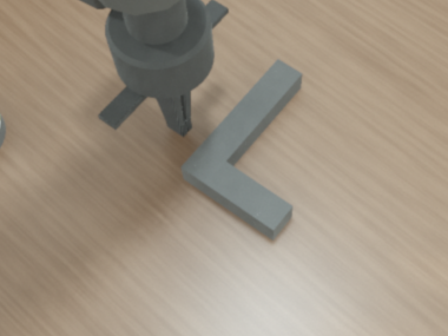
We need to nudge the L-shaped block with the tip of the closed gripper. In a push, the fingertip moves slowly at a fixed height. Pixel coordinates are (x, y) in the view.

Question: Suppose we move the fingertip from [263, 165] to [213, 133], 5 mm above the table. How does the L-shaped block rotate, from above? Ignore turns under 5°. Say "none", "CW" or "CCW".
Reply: none
